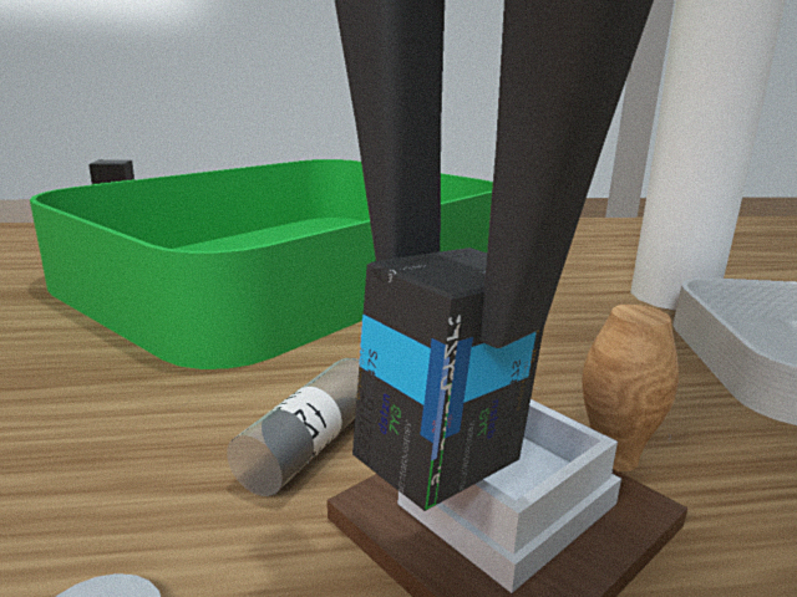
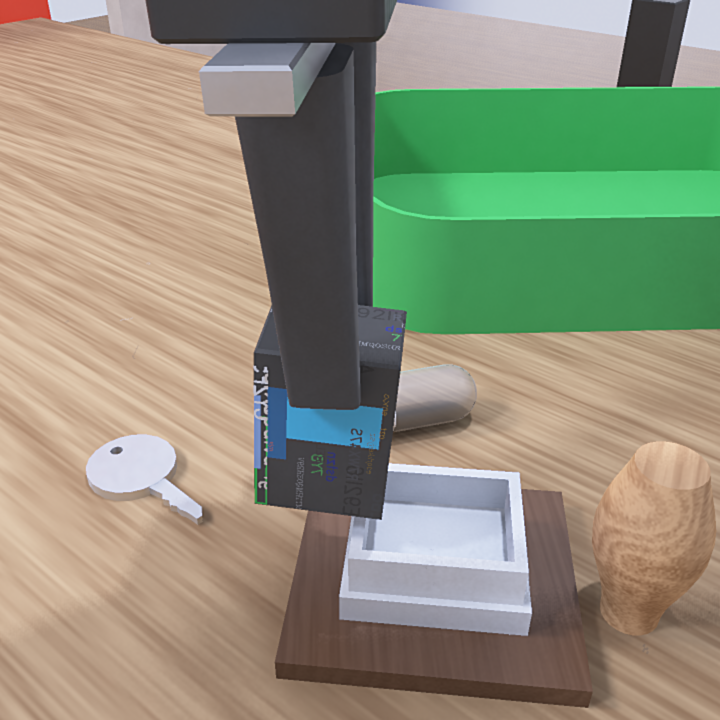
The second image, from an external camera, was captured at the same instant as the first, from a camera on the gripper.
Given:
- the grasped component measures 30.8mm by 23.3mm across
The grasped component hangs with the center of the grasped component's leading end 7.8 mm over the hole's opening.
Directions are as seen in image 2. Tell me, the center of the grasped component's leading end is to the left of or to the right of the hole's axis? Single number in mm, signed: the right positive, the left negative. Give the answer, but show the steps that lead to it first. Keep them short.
Lower end at (324, 480), hole at (439, 512)
Gap along the axis ≈ 7.8 mm
Pushed straight in, it lands at (325, 502)
Its miss has a component of 114.1 px to the left
Scale that way ≈ 3.92 px/mm
Offset = 114.1 / 3.92 = 29.1 mm
Answer: -29.1

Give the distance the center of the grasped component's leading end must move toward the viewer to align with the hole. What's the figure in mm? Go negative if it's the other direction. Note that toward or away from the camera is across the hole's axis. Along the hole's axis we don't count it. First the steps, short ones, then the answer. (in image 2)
Image 2: lower end at (324, 480), hole at (439, 512)
Image 1: lower end at (436, 459), hole at (515, 441)
Let g be the gap along the axis, d the offset away from image 2's camera, and s the offset to the right in image 2
s ≈ -29.1 mm
In image 2 it looks 5.1 mm out along the axis: 0.71 g + 0.7 d + 0.07 s = 5.1
In image 1 it looks -16.8 mm across the axis (right is positive): -0.86 d + 0.51 s = -16.8
Solving: g = 7.8 mm, d = 2.3 mm
Answer: 2.3

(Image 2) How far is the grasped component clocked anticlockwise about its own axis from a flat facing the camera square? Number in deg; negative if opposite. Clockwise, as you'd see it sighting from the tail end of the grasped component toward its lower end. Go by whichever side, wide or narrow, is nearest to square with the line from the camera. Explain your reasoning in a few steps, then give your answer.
Across its lower end, its midline runs from (266, 473) to (382, 487)
Square to the camera, that would run from (265, 476) to (382, 483)
So it's rolled about 5° clockwise
Answer: -5

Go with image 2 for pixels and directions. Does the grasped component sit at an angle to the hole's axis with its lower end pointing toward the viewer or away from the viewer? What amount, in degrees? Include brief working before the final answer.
Lower end at (324, 480)
20 mm back along its center line: (328, 419)
If it were straight, that would be at (322, 417)
The difference has a component of 1.2 px toward the viewer
At about 2.62 px/mm, that's 1.2 / 2.62 = 0.5 mm
Its tail end leans asin(0.5 / 20) = 1° that way, so its lower end points away from the viewer
Answer: 1° away

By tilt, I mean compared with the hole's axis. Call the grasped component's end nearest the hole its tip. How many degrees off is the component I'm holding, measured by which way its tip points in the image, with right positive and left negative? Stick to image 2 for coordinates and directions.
-4°
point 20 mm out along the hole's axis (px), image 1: (522, 374)
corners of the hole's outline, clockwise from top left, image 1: (427, 443), (514, 397), (601, 440), (516, 500)
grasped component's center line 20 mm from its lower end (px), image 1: (447, 381)
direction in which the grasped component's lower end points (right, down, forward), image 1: [-0.09, 0.94, 0.32]
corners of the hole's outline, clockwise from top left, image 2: (372, 469), (508, 479), (515, 562), (361, 549)
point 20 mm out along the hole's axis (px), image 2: (443, 452)
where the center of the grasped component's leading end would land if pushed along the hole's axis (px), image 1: (435, 487)

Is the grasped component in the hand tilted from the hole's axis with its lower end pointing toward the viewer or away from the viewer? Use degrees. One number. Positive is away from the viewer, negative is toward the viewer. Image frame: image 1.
-3

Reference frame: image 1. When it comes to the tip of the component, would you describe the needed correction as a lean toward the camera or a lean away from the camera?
Away
